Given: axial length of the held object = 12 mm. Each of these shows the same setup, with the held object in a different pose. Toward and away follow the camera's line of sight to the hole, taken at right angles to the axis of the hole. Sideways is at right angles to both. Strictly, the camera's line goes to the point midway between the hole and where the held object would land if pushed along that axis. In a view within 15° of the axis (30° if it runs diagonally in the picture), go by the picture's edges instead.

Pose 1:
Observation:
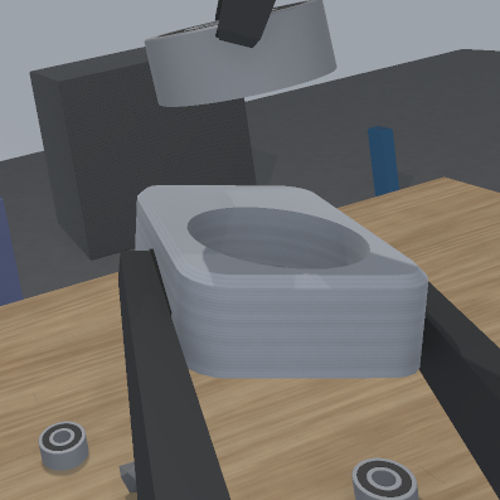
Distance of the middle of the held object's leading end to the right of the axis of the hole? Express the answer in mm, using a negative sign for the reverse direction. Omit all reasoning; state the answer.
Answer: -7

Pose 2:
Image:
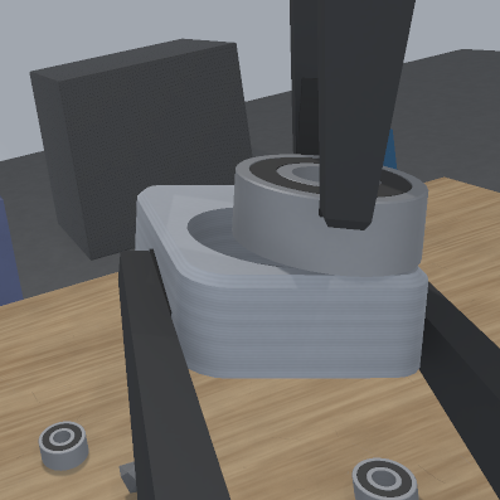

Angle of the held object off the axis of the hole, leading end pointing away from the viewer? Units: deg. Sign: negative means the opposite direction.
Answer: 0

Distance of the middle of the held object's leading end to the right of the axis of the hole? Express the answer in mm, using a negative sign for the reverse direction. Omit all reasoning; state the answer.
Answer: 8

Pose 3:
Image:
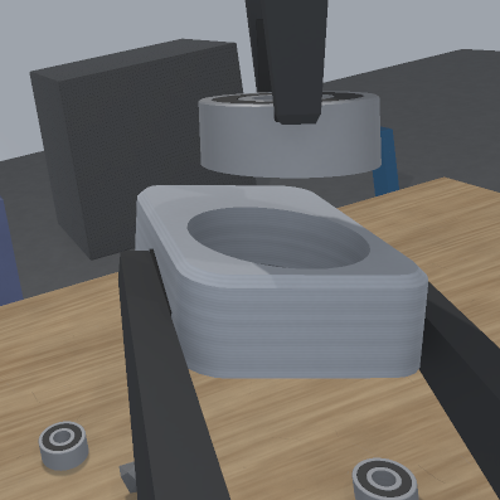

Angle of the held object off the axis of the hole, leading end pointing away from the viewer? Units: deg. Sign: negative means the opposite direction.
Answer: -4

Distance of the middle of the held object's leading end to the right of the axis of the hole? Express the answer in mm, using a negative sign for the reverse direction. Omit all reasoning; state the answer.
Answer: 1

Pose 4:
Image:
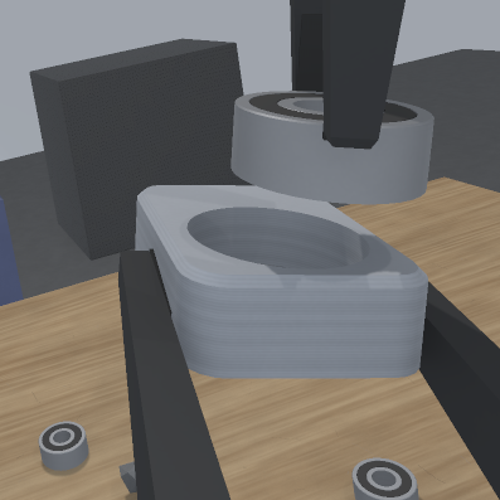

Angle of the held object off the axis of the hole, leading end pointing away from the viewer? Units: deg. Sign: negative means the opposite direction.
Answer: 1

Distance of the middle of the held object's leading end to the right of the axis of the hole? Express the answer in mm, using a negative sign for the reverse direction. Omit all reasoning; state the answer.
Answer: 7

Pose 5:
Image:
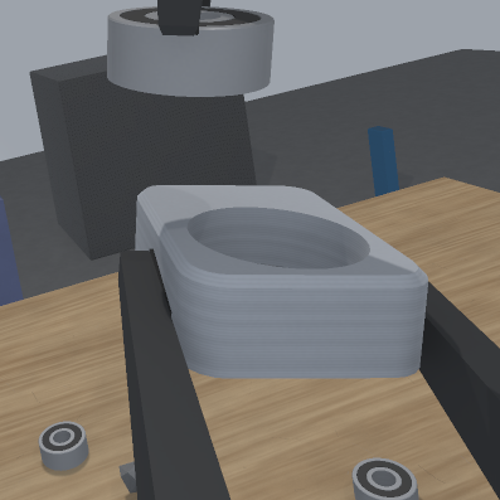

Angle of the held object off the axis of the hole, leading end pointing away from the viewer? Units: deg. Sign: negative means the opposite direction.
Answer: 6

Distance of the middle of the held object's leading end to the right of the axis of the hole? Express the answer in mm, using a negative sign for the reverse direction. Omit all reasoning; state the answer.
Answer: -17

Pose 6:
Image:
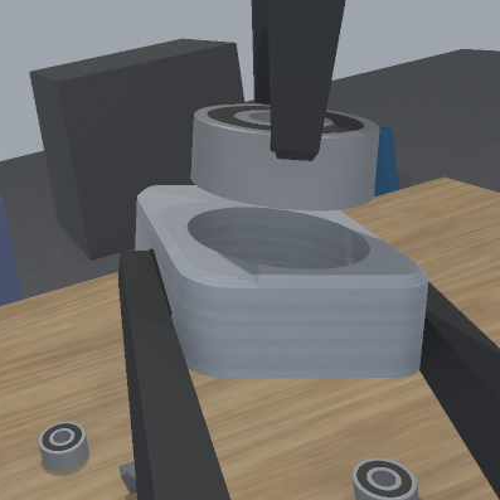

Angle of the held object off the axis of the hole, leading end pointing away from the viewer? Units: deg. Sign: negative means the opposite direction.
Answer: 0

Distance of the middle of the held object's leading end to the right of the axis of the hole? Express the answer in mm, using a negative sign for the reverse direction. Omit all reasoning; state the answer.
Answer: 0

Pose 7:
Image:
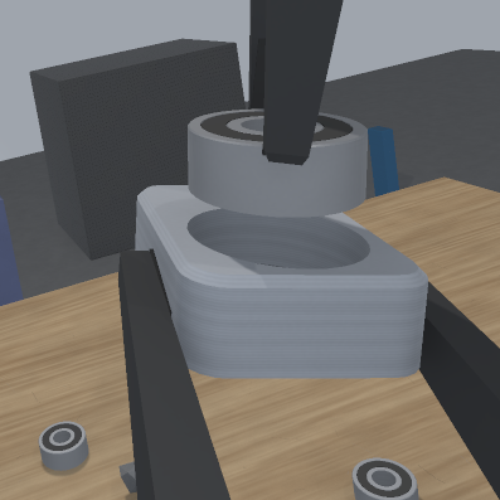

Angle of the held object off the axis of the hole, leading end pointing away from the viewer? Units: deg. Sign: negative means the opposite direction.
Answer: 2

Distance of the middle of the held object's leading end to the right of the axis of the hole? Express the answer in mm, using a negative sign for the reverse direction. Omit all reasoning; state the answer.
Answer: -1

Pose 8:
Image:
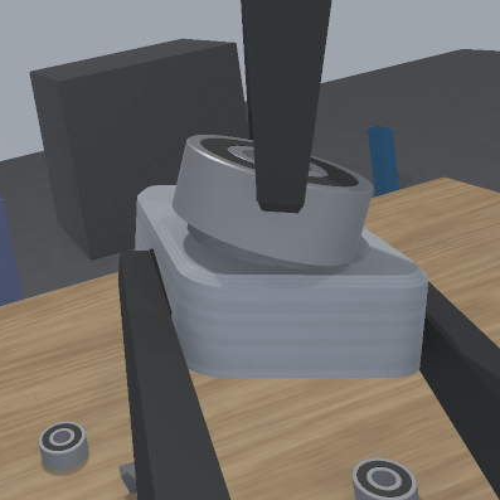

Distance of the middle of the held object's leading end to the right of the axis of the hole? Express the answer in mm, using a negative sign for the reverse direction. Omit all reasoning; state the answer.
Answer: -3
